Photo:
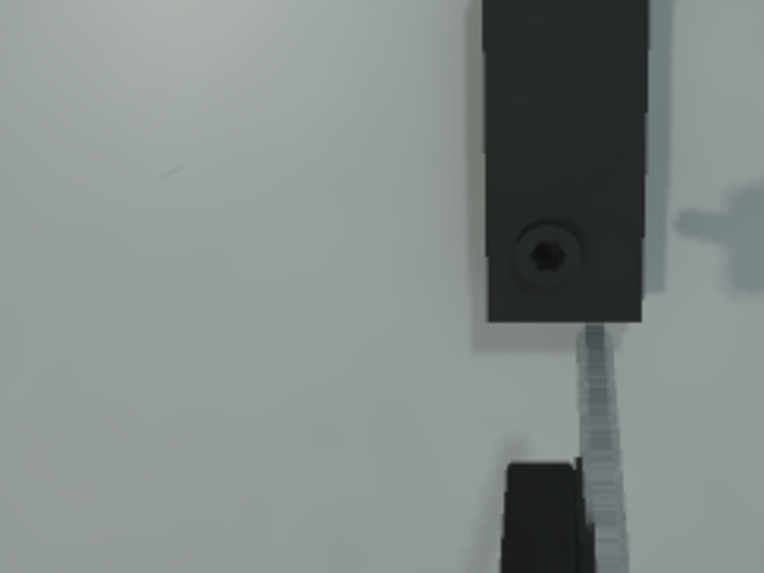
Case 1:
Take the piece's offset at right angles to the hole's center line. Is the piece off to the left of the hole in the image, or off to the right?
It's off to the right.
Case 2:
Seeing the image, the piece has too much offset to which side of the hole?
The right
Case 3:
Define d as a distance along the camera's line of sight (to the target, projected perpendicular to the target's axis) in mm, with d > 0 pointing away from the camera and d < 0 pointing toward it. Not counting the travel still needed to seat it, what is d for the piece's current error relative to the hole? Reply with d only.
3
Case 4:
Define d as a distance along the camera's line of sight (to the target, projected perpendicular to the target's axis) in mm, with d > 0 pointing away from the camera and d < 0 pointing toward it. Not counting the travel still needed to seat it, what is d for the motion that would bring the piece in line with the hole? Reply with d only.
-3
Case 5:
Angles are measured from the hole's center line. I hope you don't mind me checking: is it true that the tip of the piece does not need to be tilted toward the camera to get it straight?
Yes
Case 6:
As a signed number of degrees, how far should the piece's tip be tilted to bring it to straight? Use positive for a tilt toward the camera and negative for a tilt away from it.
-9°
